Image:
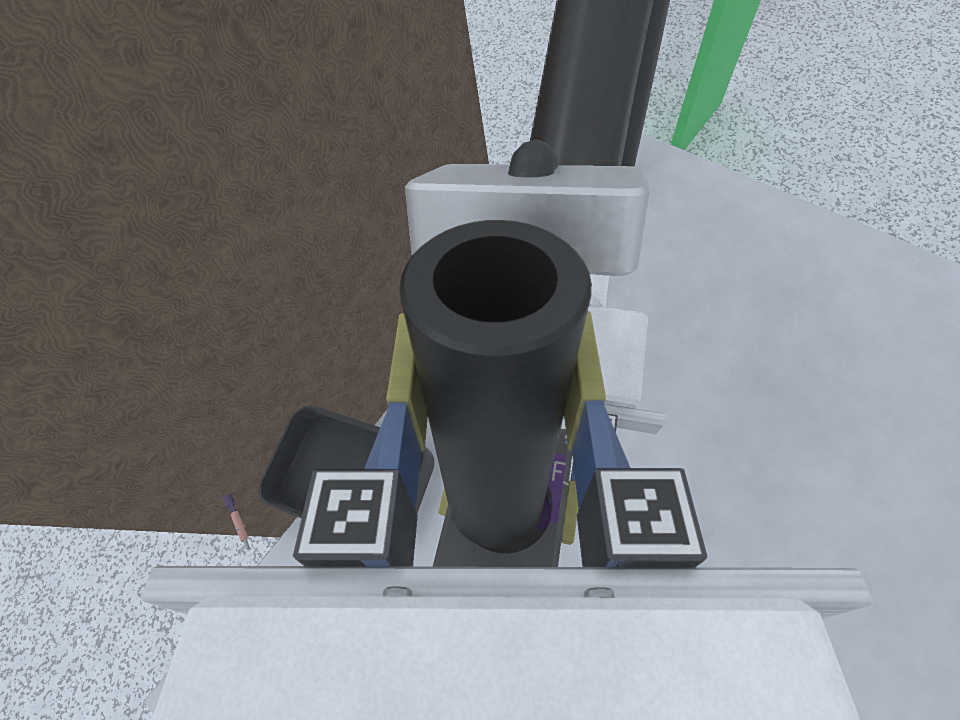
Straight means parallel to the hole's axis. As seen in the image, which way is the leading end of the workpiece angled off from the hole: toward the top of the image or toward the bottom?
bottom

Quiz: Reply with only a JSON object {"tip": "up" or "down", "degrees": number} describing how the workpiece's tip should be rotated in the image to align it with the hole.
{"tip": "up", "degrees": 6}

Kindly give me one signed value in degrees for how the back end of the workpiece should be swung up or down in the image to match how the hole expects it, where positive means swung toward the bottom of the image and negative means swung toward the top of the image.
+6°

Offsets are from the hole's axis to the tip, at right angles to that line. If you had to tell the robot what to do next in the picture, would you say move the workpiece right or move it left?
I'd say move it right.

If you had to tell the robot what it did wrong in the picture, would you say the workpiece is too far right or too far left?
I'd say it's too far left.

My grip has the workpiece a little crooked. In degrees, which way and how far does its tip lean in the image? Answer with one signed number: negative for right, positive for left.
4°

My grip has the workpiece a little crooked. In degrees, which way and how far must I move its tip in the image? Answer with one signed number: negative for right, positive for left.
-4°

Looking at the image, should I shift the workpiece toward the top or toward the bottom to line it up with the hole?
Shift it toward the top of the image.

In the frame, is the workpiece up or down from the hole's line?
It's down from the line in the frame.

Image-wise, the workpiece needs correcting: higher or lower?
Higher
